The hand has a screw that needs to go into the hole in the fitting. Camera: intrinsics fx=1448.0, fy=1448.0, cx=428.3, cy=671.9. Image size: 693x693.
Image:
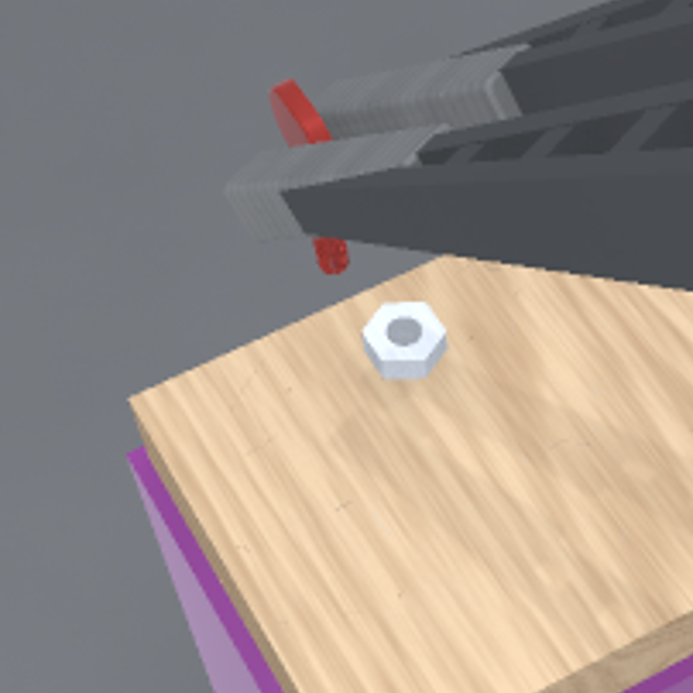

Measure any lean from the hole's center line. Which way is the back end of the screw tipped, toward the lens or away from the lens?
Toward the lens
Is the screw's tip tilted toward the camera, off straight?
No.
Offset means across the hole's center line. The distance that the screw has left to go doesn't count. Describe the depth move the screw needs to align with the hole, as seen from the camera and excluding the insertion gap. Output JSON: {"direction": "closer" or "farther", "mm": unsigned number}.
{"direction": "farther", "mm": 1.9}
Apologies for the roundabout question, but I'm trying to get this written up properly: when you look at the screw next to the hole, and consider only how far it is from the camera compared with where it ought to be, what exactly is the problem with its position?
It's too close to the camera
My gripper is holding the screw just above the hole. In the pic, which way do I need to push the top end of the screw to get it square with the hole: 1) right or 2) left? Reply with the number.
1
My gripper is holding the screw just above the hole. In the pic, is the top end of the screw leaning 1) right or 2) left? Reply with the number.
2
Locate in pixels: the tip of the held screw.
[334, 262]
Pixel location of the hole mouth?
[404, 331]
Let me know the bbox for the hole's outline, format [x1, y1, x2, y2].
[385, 317, 422, 345]
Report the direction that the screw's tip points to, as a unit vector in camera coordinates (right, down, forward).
[0.08, 0.38, 0.92]
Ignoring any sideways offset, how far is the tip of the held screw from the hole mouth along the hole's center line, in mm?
16.4 mm
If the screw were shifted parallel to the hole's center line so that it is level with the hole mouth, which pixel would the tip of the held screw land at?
[344, 347]
